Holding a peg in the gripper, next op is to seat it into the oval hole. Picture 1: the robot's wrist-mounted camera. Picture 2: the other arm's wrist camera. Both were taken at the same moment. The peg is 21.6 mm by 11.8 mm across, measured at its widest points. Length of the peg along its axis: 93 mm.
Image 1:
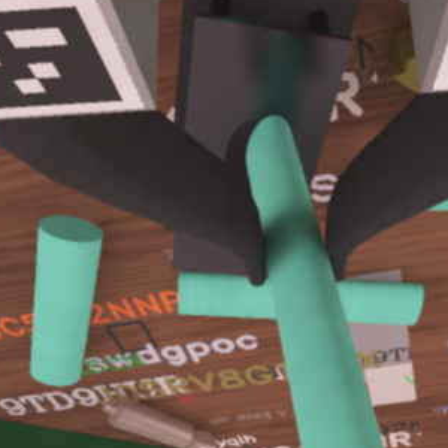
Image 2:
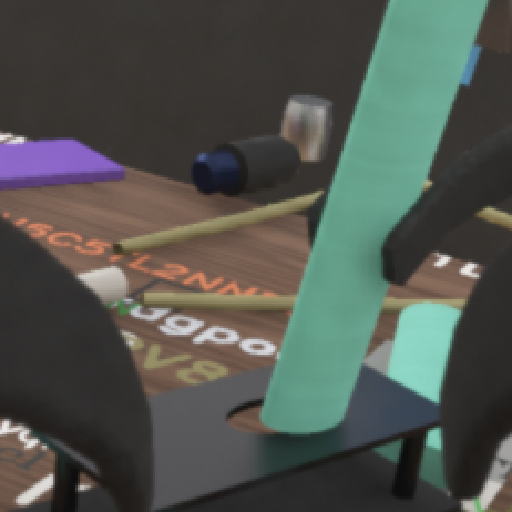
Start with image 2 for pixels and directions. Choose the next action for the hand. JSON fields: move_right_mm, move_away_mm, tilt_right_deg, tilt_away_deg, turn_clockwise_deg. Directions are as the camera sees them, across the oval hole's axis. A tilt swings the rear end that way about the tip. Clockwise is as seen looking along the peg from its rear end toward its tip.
{"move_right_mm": -5.4, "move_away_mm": 0.5, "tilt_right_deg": -7, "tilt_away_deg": 2, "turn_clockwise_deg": 2}
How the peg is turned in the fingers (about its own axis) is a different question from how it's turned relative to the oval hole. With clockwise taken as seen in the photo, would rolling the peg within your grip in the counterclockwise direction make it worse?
No
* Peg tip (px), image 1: (269, 151)
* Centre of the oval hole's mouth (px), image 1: (250, 157)
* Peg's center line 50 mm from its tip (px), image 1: (303, 292)
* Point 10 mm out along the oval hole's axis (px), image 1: (250, 181)
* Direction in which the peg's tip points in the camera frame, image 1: [-0.14, -0.69, 0.71]
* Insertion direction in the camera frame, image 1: [-0.01, -0.72, 0.70]
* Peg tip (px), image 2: (302, 415)
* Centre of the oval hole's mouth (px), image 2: (275, 414)
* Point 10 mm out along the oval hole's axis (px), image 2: (282, 368)
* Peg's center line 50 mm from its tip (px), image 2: (379, 183)
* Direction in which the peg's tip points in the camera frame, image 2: [-0.26, 0.83, 0.49]
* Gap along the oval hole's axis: 1.0 mm
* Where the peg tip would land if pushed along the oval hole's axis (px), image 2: (301, 419)
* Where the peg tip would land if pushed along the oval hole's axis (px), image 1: (269, 149)
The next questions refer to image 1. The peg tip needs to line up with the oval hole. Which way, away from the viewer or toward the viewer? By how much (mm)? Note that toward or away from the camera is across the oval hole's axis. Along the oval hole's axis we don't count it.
Away, 2.5 mm
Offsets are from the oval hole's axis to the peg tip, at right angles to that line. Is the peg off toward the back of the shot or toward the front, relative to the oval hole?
Toward the front
